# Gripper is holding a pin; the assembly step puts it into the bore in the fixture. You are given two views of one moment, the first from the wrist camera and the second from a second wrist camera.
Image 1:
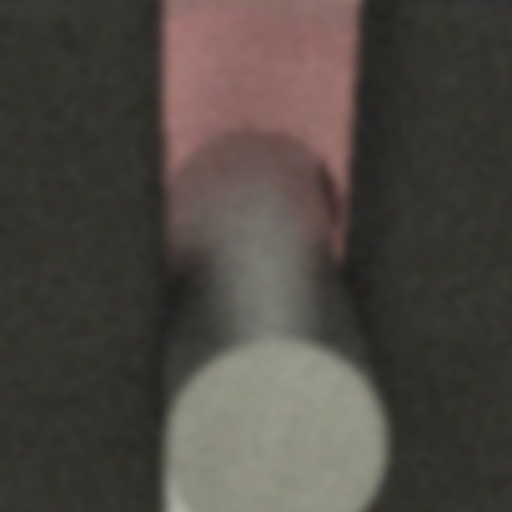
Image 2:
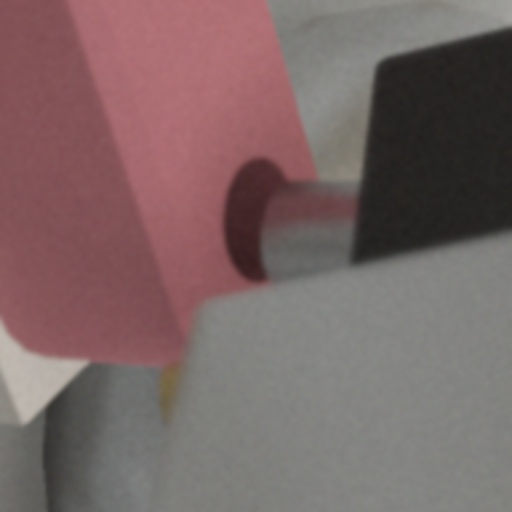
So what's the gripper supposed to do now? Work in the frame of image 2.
Move the pin 1 mm toward the top of the picture. Then slide it straight in.
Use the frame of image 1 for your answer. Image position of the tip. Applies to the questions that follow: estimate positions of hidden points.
(244, 211)
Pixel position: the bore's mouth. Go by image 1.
(260, 213)
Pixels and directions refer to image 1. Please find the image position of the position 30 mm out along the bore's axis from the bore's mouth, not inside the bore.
(282, 366)
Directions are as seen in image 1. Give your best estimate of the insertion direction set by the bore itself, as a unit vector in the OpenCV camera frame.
[-0.02, -0.48, 0.88]
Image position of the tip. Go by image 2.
(295, 239)
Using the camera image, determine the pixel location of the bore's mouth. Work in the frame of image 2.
(259, 220)
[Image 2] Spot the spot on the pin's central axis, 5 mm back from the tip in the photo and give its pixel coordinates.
(350, 241)
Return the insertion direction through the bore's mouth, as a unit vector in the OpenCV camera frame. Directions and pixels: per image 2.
[-0.87, -0.06, 0.48]
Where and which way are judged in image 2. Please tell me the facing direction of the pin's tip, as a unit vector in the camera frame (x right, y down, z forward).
[-0.87, -0.05, 0.48]
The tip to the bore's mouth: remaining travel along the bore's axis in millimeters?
3 mm
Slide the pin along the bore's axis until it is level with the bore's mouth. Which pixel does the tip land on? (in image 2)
(259, 238)
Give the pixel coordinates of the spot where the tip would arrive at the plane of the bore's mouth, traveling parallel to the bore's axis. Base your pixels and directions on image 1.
(242, 197)
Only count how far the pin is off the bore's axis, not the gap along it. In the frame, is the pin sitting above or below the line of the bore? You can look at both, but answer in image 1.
Above
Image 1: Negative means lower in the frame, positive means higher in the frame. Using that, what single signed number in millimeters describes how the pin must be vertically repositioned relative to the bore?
-1 mm
